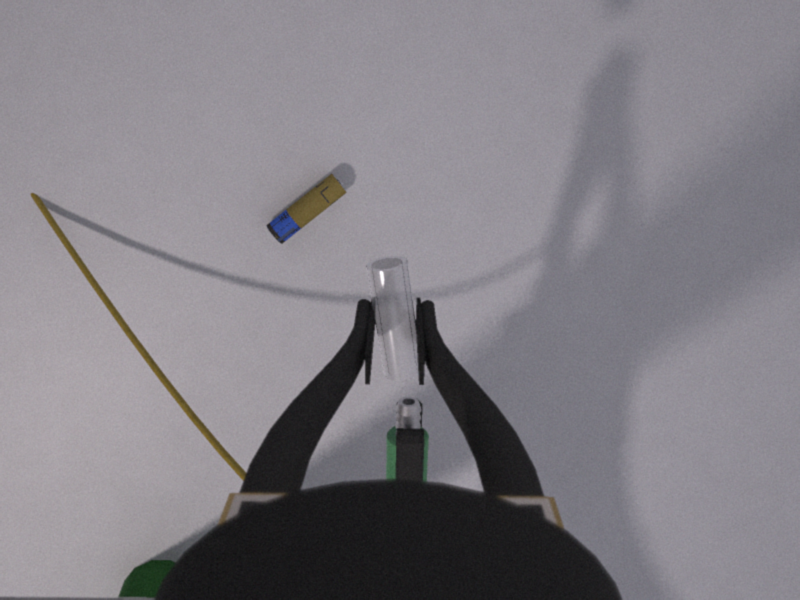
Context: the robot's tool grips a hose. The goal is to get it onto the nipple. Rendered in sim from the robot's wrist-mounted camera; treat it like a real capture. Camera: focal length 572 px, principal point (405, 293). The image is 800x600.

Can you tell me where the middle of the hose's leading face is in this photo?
(402, 371)
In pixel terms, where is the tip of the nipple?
(408, 401)
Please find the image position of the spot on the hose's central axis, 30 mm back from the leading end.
(389, 281)
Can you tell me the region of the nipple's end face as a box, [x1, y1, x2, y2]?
[398, 396, 418, 407]
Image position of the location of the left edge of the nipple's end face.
(398, 401)
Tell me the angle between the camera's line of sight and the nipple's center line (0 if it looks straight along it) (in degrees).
59°
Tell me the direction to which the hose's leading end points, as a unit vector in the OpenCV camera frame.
[0.13, 0.91, 0.40]
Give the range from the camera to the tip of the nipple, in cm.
18.7 cm
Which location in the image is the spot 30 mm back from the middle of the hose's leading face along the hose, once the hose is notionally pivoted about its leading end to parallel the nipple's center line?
(405, 278)
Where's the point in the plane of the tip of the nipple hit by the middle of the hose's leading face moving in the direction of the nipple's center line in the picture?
(401, 409)
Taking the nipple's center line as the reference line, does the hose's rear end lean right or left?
Left
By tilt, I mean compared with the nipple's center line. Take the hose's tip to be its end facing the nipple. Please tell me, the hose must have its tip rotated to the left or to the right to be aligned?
To the left.
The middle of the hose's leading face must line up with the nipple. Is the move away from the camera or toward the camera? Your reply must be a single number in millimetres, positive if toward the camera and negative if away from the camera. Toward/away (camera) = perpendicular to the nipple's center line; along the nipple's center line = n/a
-4.5
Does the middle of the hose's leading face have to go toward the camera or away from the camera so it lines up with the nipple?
Away
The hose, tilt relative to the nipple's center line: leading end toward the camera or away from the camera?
Away
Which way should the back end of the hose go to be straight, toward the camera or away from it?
Away from the camera, by 3°.
